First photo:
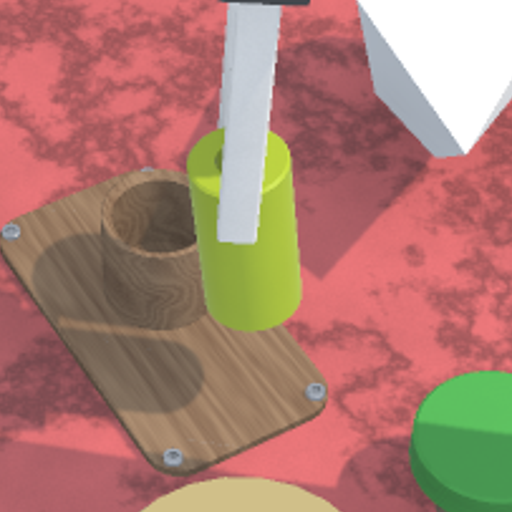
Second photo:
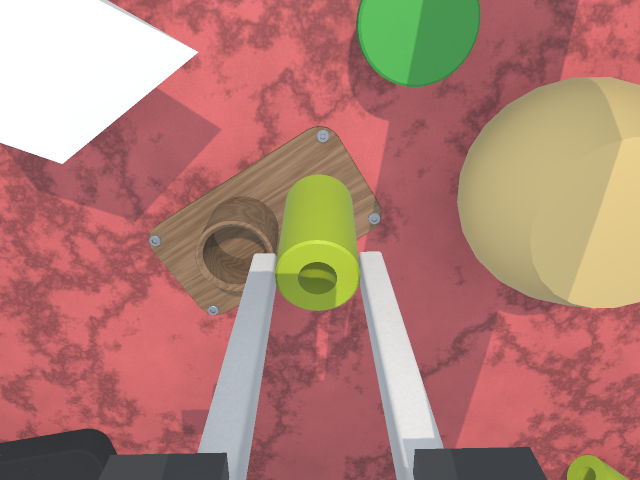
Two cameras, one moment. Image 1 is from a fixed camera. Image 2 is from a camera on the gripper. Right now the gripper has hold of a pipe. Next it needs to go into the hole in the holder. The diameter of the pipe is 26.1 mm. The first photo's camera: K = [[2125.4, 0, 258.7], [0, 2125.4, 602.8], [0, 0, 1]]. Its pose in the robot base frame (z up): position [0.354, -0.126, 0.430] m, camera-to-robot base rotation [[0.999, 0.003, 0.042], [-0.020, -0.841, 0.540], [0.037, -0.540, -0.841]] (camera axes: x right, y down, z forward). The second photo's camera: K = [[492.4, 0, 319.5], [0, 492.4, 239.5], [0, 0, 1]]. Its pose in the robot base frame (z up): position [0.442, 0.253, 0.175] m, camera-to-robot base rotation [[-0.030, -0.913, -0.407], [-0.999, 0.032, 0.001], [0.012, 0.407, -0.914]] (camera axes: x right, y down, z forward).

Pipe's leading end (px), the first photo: [253, 294]
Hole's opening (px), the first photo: [160, 211]
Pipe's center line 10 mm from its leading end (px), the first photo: [250, 269]
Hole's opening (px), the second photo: [234, 257]
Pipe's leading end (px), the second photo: [319, 205]
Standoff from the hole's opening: 7.6 mm
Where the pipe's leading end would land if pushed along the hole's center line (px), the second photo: [318, 199]
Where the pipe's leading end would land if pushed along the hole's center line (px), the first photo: [252, 313]

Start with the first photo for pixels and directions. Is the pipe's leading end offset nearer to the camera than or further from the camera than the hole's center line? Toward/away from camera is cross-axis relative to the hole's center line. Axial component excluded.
Nearer

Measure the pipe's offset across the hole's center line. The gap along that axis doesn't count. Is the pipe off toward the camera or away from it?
toward

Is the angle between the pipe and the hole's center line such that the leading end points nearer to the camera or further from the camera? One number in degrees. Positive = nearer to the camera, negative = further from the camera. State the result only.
+1

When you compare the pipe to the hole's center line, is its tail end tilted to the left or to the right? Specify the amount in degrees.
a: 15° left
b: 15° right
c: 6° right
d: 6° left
d

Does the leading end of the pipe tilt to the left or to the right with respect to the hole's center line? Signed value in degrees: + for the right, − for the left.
+6

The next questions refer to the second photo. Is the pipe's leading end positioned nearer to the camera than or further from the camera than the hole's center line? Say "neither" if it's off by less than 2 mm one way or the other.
Nearer

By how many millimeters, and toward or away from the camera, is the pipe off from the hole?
32.9 mm toward the camera.
